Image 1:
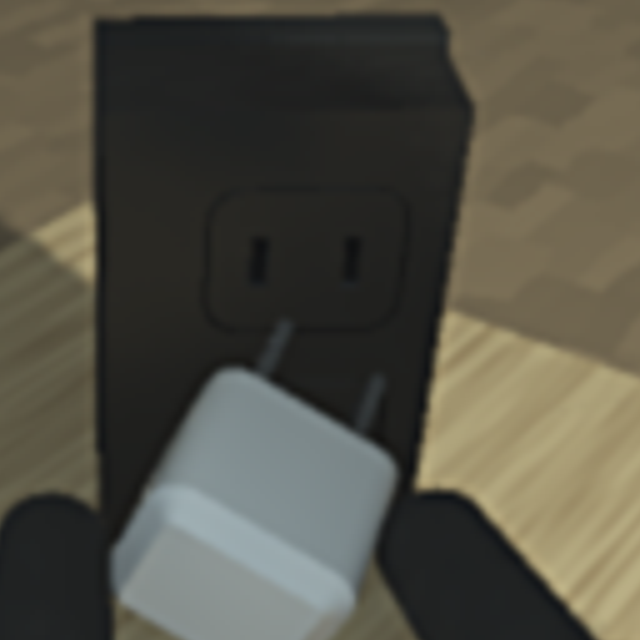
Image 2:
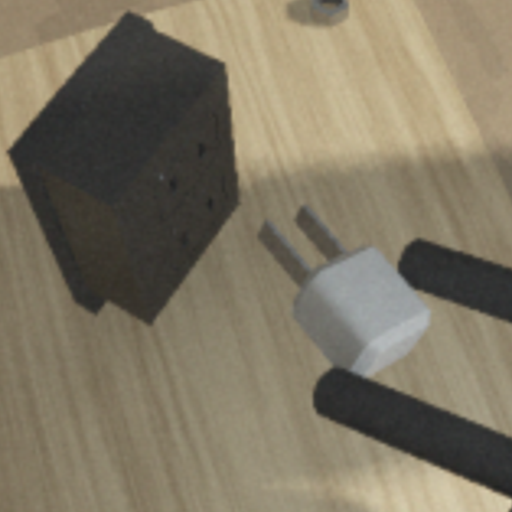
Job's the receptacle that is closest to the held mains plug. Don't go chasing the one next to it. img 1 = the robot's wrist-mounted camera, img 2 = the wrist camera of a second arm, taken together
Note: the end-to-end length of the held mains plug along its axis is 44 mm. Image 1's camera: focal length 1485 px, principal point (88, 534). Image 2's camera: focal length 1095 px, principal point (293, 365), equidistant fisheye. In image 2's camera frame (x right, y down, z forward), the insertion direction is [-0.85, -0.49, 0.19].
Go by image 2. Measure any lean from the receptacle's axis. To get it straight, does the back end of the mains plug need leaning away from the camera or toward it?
Away from the camera

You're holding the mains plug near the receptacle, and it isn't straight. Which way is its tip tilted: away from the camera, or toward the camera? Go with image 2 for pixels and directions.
away

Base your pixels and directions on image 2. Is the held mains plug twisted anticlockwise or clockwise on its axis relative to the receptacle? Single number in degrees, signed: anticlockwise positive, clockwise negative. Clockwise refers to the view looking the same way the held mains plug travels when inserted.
-24

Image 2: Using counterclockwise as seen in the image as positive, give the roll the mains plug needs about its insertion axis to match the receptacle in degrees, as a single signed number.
24

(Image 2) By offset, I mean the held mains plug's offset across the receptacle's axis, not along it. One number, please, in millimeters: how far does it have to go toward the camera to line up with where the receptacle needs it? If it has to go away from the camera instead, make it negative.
-2.4 mm

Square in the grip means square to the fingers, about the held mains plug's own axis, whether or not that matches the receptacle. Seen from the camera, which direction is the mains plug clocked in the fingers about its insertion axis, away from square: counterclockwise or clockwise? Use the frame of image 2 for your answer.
clockwise

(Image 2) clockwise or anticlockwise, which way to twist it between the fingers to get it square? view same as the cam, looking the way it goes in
anticlockwise
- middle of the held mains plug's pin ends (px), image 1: (322, 365)
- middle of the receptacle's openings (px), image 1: (305, 262)
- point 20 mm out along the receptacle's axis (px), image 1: (323, 339)
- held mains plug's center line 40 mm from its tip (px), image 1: (229, 578)
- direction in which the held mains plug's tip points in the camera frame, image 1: [0.35, -0.62, 0.71]
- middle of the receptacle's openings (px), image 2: (188, 167)
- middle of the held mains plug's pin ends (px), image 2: (281, 219)
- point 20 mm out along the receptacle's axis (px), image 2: (253, 202)
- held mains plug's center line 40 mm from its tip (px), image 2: (383, 339)
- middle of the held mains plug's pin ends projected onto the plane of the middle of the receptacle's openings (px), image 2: (184, 167)
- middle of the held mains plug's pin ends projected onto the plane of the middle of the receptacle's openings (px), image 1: (296, 249)
